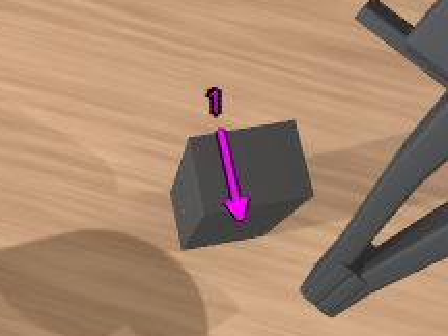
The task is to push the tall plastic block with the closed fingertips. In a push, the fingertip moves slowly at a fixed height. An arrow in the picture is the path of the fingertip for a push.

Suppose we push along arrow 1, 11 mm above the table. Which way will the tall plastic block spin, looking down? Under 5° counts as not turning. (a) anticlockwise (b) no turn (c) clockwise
c
